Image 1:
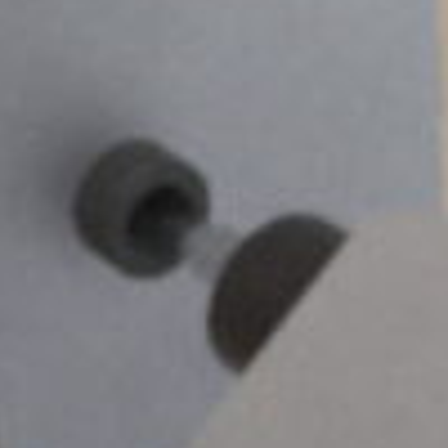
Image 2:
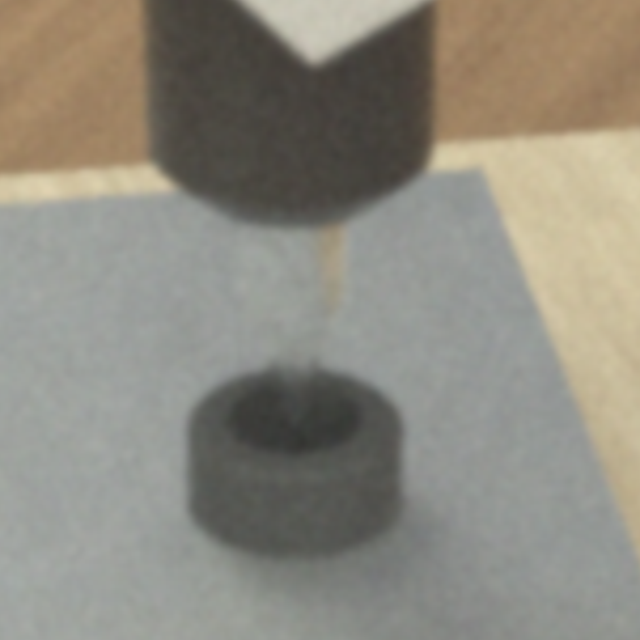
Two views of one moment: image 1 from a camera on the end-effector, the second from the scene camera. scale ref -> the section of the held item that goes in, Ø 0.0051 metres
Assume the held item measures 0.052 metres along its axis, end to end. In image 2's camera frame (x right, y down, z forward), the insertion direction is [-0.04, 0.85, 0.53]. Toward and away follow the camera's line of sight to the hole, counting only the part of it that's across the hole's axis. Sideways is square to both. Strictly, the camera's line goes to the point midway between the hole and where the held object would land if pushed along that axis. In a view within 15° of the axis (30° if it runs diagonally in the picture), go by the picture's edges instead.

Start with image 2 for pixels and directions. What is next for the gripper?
It's lined up and straight, so guide it straight in.
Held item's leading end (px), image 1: (161, 217)
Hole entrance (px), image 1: (160, 222)
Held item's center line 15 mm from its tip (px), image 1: (278, 294)
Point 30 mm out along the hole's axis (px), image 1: (415, 386)
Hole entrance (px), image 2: (294, 418)
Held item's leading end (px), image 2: (295, 420)
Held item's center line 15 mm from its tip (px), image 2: (291, 150)
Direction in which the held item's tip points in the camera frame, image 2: [-0.04, 0.85, 0.53]
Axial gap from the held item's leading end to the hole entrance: 0 mm
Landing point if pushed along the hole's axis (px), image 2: (295, 423)
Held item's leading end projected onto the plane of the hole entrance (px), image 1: (160, 217)
